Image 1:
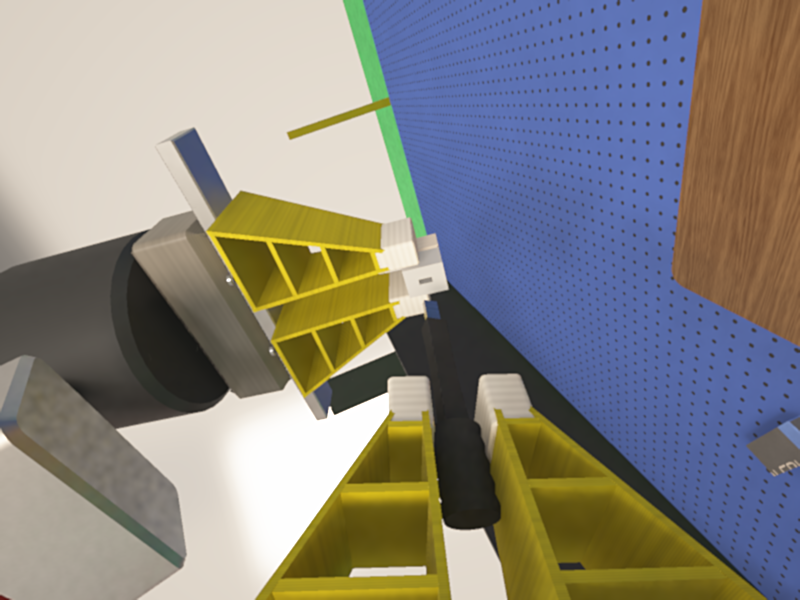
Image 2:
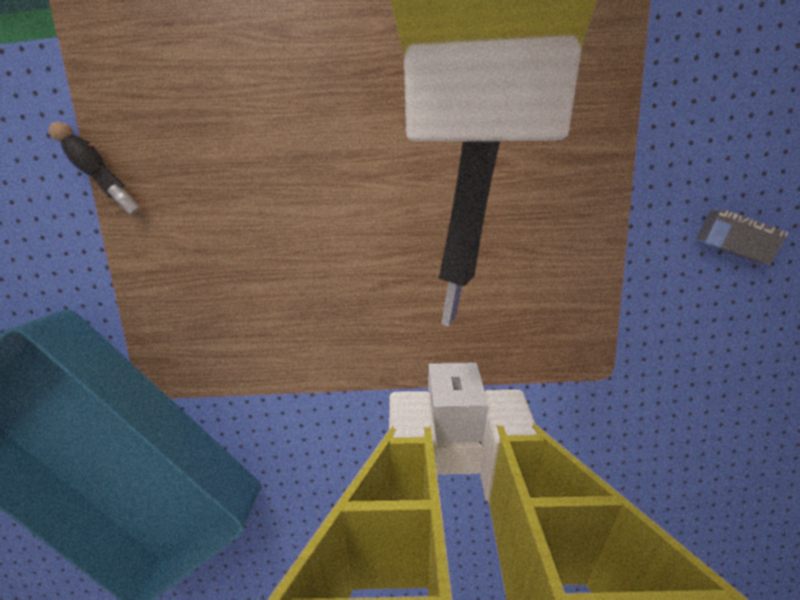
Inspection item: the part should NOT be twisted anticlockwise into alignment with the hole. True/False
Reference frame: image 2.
False
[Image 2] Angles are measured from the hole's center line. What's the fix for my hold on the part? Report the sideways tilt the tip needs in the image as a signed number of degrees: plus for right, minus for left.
6.0°
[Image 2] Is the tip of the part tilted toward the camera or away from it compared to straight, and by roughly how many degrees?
Toward the camera, 1.9°
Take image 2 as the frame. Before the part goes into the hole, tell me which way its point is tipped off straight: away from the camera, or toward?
Toward
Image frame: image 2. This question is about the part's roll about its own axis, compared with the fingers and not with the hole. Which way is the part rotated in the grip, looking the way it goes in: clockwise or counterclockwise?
clockwise
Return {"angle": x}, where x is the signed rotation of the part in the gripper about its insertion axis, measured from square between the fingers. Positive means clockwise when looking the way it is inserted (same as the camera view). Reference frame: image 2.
{"angle": 15.9}
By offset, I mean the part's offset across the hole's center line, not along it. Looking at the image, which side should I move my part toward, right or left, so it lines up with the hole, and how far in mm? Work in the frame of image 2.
Right, 2.5 mm
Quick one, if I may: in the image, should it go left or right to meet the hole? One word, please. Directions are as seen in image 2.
right
